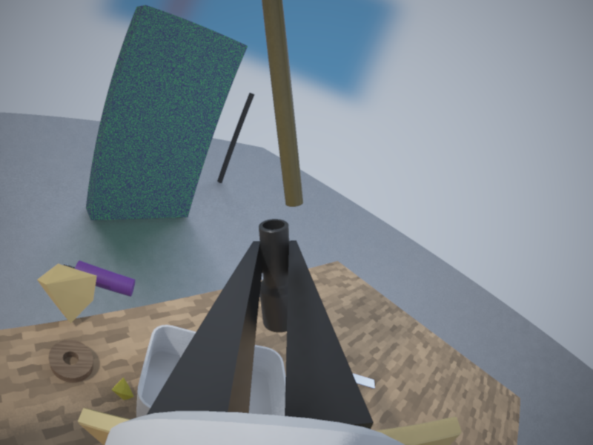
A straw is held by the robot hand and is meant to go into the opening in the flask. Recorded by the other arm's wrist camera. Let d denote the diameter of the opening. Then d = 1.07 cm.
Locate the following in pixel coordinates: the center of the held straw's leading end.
[294, 203]

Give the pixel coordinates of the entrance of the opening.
[273, 224]

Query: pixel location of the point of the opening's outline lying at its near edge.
[273, 229]

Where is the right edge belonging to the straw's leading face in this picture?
[303, 202]

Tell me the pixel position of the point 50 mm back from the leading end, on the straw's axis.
[282, 94]

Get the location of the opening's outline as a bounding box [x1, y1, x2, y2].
[262, 220, 284, 229]

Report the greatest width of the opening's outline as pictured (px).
22 px

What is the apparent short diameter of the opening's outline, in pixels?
10 px

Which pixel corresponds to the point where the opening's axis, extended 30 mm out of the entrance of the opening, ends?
[270, 163]

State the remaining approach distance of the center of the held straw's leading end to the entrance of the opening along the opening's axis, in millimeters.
9.9 mm

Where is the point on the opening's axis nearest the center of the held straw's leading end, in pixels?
[272, 205]

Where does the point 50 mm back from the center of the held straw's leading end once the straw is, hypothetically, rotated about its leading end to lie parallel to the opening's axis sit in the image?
[291, 94]

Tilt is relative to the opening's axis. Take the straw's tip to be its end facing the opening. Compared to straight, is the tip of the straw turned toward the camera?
No

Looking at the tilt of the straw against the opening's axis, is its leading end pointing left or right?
Right

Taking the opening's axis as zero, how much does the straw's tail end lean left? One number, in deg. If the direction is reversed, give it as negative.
4

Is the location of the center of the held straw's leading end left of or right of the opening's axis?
Right

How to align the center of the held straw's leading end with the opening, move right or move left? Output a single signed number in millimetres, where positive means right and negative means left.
-10.2
